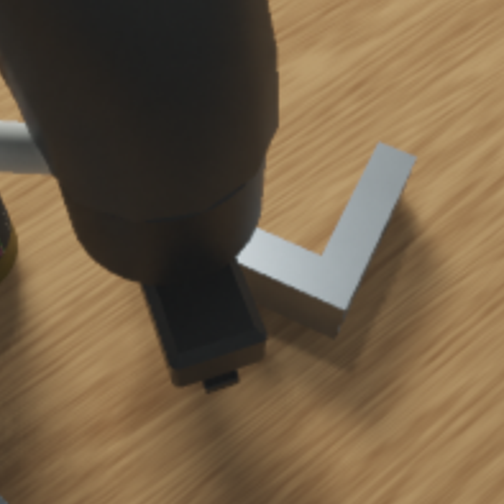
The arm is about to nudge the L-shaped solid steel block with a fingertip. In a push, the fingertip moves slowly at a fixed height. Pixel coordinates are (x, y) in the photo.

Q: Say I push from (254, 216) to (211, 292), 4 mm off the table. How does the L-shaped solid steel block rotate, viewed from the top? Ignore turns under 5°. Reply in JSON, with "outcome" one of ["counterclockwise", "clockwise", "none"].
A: {"outcome": "counterclockwise"}
